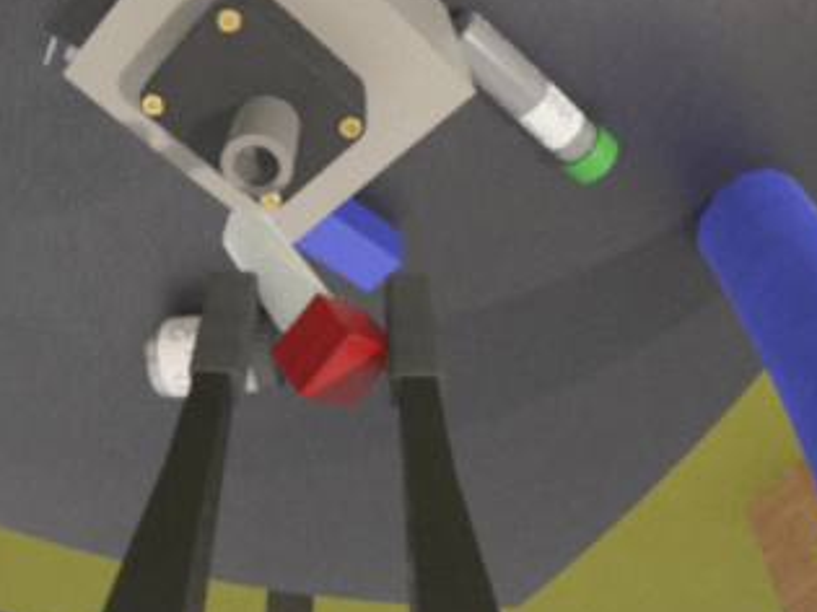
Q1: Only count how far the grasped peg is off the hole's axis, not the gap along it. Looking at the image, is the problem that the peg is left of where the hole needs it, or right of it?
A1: It's left of it.
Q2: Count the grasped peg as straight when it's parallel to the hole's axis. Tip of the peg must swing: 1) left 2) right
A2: 2
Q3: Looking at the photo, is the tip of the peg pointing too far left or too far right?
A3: It's pointing too far left.
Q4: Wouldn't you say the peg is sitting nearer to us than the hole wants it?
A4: Yes
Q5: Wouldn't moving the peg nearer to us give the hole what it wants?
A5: No
